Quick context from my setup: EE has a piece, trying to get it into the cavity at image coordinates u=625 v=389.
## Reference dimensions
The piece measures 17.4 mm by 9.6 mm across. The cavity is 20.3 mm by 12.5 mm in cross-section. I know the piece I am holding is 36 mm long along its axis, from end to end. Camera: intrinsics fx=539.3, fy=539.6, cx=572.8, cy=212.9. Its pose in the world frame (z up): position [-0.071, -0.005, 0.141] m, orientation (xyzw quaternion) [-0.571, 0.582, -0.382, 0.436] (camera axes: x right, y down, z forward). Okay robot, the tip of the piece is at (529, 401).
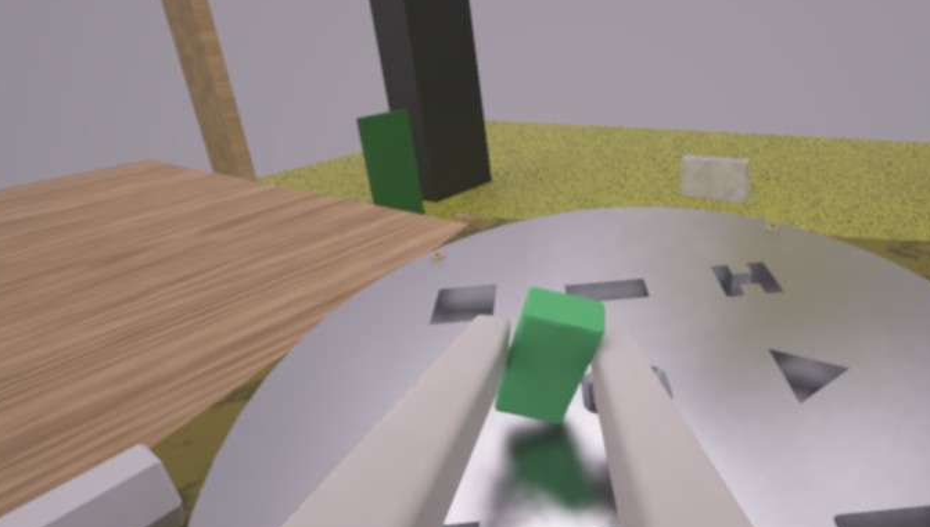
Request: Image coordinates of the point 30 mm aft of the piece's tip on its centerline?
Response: (559, 326)
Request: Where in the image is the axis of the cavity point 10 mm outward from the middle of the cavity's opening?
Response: (625, 360)
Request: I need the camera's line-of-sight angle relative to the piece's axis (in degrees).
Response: 34°
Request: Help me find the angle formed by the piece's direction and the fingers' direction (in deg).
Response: 60°
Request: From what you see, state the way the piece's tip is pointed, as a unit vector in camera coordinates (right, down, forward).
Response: [-0.27, 0.76, 0.59]
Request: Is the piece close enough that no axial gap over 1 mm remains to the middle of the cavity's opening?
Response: no
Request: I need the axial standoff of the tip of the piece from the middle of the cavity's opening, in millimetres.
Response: 6.5 mm
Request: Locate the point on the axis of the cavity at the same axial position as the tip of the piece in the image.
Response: (625, 370)
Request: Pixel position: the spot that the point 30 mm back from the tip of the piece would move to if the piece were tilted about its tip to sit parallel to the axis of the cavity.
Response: (516, 304)
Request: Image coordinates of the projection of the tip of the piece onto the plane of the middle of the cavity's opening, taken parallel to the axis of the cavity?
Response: (532, 420)
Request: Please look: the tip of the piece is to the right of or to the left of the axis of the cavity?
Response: left
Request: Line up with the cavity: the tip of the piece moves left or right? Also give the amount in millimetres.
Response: right, 25.5 mm
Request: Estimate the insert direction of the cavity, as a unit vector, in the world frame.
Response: [0.12, 0.01, -0.99]
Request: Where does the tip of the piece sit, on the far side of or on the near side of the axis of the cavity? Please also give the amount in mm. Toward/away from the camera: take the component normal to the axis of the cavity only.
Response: near side, 8.2 mm
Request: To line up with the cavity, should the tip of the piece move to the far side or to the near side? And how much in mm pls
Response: far side, 8.2 mm
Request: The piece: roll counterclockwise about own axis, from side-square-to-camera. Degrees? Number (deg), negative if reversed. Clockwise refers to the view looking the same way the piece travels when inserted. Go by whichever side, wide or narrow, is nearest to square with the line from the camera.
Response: 13
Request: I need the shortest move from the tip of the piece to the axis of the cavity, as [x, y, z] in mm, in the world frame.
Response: [9.9, -24.8, 0.9]
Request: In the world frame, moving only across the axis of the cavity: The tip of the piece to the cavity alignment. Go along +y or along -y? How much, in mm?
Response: -y, 24.8 mm
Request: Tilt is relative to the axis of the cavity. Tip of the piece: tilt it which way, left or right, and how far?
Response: 19° to the right
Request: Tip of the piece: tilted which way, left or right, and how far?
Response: 19° to the left
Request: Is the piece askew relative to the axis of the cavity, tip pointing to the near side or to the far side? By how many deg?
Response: far side, 13°
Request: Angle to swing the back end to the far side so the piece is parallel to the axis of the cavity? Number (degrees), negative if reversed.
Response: 13
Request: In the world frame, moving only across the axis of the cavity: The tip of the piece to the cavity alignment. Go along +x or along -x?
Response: +x
